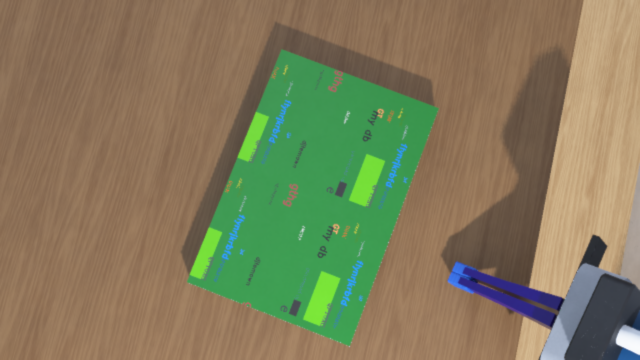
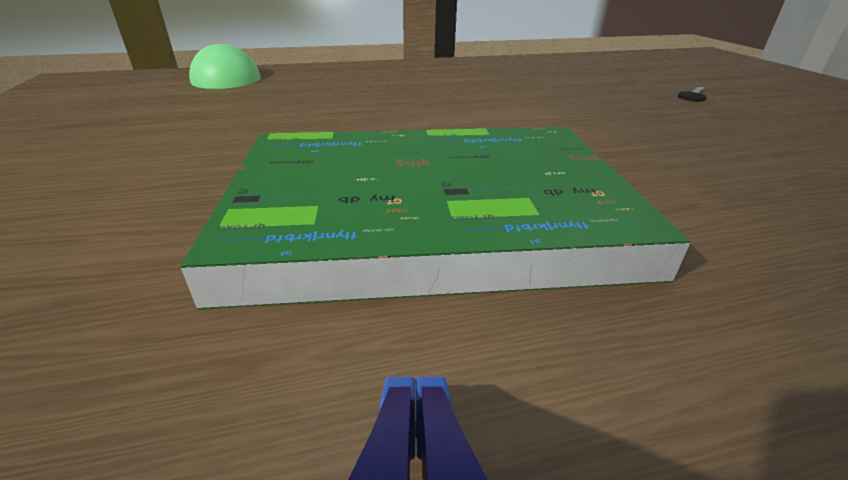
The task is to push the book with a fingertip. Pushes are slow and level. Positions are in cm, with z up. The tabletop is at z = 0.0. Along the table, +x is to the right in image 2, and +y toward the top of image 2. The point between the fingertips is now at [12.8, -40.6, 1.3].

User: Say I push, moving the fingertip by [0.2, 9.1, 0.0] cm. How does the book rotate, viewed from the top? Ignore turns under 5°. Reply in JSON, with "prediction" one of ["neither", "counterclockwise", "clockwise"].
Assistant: {"prediction": "neither"}
